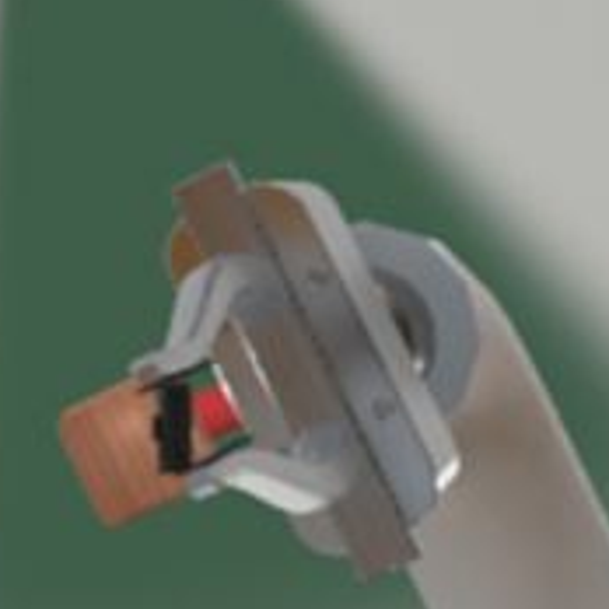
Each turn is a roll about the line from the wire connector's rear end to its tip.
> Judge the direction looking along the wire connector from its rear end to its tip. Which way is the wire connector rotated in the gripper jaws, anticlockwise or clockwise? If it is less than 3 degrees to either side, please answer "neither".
Anticlockwise
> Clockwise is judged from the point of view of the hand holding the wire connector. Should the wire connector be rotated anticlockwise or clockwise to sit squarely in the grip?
Clockwise
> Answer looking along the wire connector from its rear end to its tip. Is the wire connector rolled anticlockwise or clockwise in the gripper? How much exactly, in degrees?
Anticlockwise, 24.7 degrees
